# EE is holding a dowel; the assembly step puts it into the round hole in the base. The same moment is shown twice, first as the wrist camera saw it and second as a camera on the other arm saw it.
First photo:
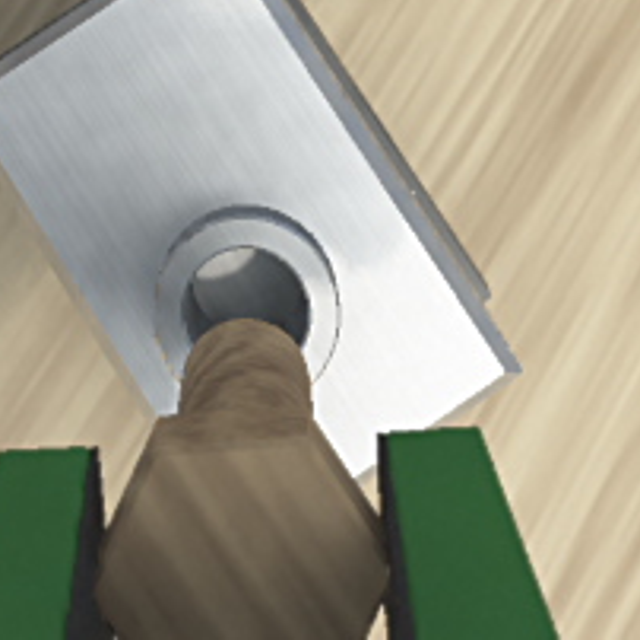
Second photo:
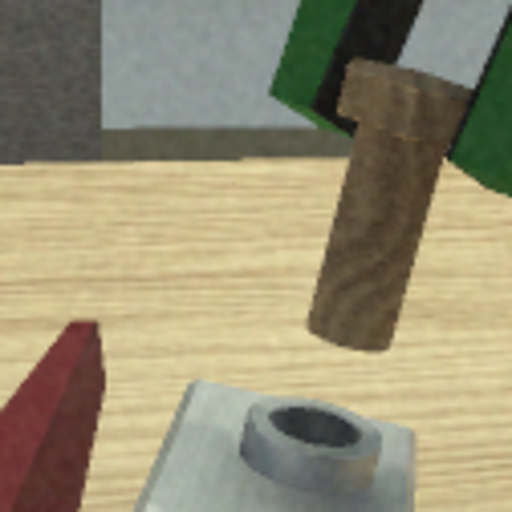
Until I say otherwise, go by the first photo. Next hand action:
Tilt the dowel's rear end 3° up in the image, pivoting on its tip. Shift the dowel 3 mm up in the image. Then guide it straight in.
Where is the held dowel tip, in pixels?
(246, 385)
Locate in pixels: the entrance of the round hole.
(245, 314)
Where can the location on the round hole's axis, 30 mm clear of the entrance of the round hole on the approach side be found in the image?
(242, 402)
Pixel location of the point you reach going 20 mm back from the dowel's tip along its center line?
(243, 471)
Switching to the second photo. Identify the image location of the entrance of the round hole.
(315, 425)
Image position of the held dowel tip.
(348, 335)
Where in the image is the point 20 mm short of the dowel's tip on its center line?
(382, 209)
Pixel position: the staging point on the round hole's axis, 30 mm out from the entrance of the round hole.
(360, 239)
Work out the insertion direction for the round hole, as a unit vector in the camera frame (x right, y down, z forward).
[-0.23, 0.91, 0.34]
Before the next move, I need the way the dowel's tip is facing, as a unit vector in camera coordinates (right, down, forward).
[-0.26, 0.92, 0.29]
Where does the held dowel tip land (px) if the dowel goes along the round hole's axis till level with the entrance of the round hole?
(327, 420)
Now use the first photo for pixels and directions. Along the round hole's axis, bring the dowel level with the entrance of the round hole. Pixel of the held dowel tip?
(247, 345)
